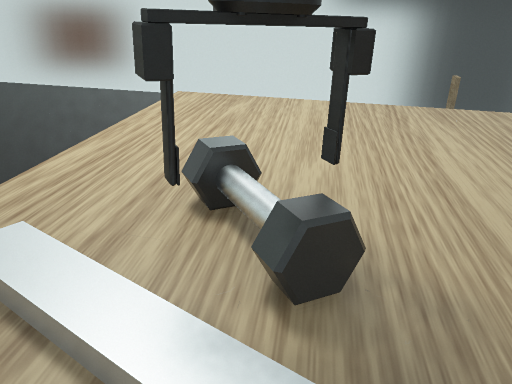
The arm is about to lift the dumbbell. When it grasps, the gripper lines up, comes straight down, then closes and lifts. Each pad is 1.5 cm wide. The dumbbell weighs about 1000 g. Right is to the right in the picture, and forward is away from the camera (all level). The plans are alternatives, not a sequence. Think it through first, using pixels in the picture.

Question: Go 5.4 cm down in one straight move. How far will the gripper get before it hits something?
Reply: Path of the gripper's tip: (257, 170) to (254, 249)
Height above the table: 6.3 cm to 0.8 cm
Nothing is in the way.
Answer: All the way

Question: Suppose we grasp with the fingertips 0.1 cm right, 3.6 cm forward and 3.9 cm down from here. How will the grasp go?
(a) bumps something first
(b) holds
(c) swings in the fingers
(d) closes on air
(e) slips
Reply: Open fingertips: (189, 215) and (316, 195)
Their height above the table: 2.4 cm
Way in: clear.
The fingers overlap it by 1.5 cm from their tips.
Width at the pads: 2.3 cm
Once gripped, the pads press on it head-on.
Weight: about 1000 g
Center of mass: (257, 203), 0.3 cm horizontally from the middle of where it's gripped
The pads can hold that.
Answer: b
